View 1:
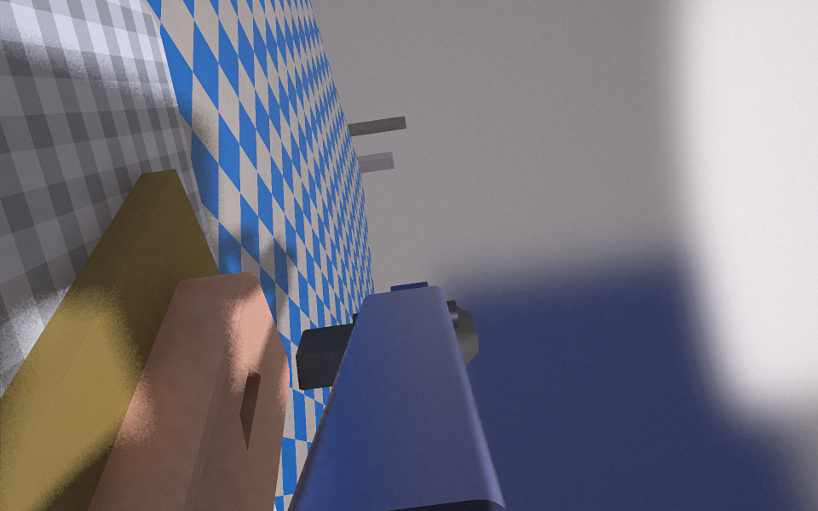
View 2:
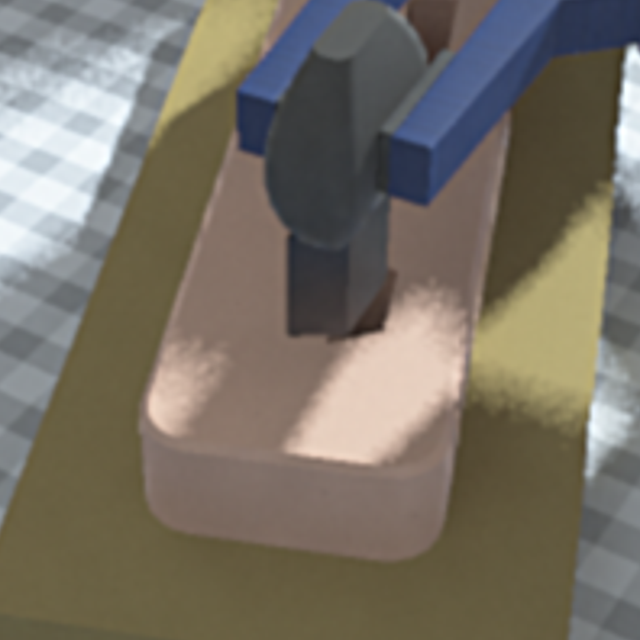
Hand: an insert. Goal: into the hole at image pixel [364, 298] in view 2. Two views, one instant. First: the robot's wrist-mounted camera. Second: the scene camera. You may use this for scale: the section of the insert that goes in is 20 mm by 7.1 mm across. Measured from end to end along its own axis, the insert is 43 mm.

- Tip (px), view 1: (302, 355)
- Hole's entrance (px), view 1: (249, 400)
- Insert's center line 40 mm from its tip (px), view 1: (463, 333)
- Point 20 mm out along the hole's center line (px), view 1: (336, 389)
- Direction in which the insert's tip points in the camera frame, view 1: [-0.99, 0.14, 0.02]
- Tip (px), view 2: (342, 301)
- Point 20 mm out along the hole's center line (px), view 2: (369, 187)
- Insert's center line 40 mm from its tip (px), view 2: (350, 48)
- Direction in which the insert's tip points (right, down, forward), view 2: [0.03, 0.69, 0.72]
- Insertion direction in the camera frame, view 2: [0.03, 0.69, 0.72]
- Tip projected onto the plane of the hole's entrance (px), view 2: (341, 359)
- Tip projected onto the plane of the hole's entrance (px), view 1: (259, 360)
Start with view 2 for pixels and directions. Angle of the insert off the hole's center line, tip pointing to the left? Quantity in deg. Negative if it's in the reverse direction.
0
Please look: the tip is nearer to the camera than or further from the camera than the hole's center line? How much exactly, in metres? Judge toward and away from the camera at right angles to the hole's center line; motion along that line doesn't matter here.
Nearer, 0.013 m
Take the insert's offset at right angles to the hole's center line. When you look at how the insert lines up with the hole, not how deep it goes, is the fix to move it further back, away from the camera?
Yes
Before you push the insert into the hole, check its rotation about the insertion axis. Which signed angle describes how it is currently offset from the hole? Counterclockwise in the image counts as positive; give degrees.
-16°
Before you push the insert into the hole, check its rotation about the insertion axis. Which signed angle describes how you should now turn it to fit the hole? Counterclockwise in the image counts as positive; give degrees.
+16°
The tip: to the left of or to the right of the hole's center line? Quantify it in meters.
Left, 0.003 m
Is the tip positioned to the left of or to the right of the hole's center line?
Left
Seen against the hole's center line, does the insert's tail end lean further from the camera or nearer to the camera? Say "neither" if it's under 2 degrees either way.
neither
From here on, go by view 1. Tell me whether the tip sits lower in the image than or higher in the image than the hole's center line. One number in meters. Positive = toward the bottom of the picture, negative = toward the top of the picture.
-0.009
